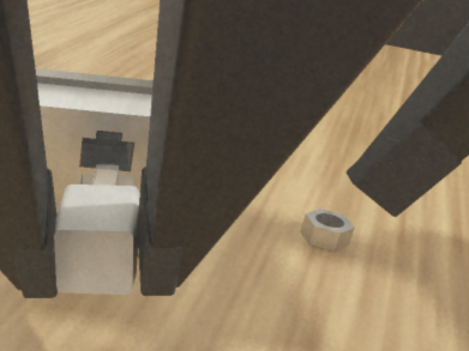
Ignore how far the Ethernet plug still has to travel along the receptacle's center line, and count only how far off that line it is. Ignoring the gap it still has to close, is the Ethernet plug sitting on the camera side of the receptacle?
No
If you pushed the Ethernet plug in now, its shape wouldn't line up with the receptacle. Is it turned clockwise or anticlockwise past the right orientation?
It's turned anticlockwise past it.
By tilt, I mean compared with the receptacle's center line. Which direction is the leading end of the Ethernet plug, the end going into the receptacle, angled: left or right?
right
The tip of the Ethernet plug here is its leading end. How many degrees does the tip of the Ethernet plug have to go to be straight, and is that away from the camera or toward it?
3°, toward the camera
